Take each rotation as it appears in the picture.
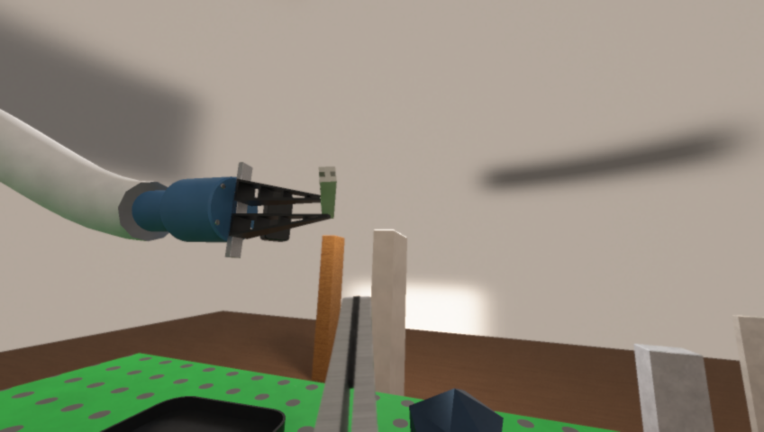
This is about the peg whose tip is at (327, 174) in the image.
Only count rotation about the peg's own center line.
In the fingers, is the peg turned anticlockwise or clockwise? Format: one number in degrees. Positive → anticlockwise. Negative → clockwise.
9.3
